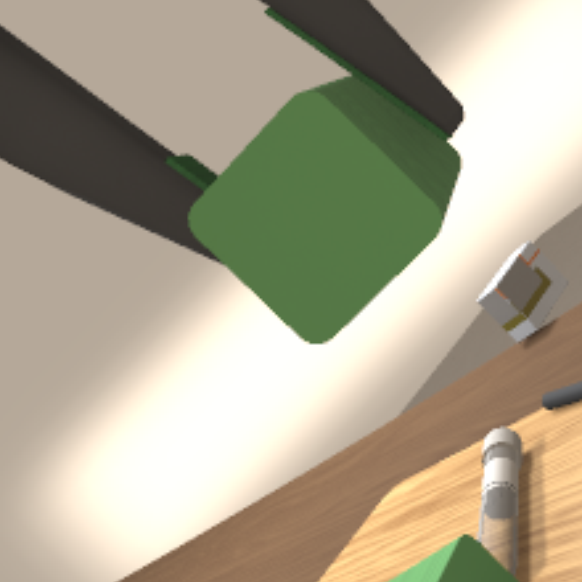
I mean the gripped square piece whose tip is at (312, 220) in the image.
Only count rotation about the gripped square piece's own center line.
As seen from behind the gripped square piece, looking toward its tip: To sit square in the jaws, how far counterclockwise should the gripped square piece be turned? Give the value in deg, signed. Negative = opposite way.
-9
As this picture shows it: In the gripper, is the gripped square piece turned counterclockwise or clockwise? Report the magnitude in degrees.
9 degrees clockwise
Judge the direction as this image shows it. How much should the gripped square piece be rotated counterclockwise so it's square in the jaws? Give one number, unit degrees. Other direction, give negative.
+9
